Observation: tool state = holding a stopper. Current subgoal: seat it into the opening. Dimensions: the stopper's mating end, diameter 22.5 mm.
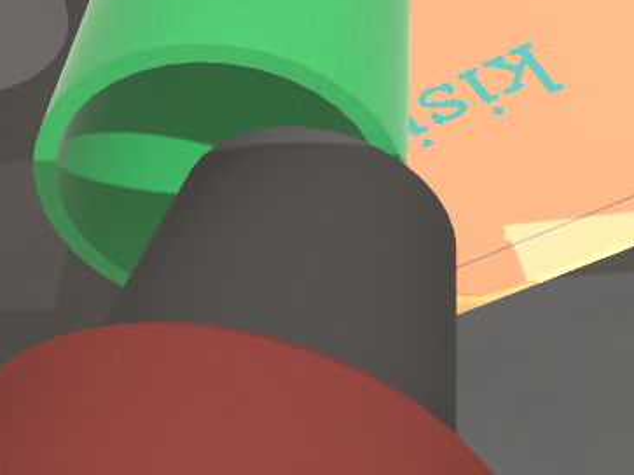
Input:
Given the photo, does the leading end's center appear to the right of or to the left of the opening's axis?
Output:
Right

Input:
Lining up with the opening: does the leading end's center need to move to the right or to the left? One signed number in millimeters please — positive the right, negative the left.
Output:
-7.0

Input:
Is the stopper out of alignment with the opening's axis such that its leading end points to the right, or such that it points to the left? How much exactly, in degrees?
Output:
Right, 7.6°

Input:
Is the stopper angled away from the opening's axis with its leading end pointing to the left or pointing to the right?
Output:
Right

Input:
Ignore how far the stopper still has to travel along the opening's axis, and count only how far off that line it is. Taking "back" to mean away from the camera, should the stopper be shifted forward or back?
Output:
forward

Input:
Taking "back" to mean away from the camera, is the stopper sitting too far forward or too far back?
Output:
too far back
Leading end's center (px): [315, 233]
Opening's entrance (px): [219, 190]
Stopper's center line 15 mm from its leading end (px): [262, 431]
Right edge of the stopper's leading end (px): [454, 268]
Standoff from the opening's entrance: 1.4 mm
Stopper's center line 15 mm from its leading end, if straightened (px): [296, 437]
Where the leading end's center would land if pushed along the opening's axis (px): [317, 217]
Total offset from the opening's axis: 7.1 mm
